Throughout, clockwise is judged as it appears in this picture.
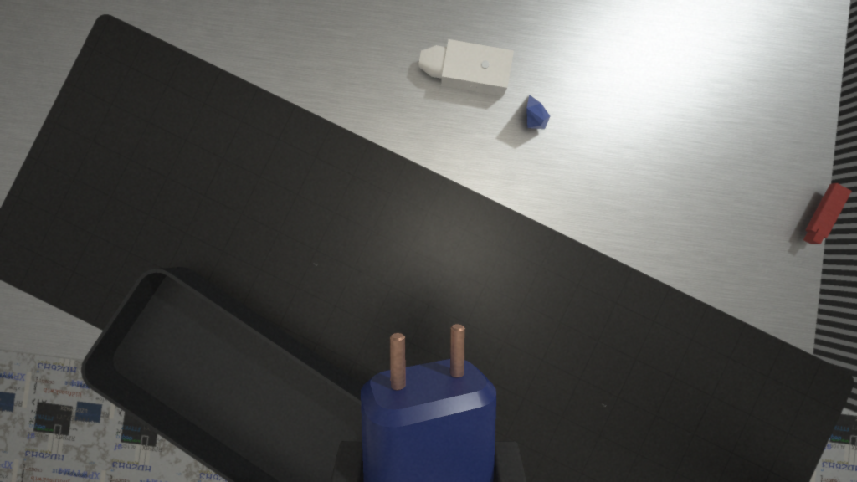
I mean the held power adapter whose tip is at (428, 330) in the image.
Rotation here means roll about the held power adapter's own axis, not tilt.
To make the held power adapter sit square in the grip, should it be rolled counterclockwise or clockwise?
clockwise

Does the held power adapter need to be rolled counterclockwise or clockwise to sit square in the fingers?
clockwise
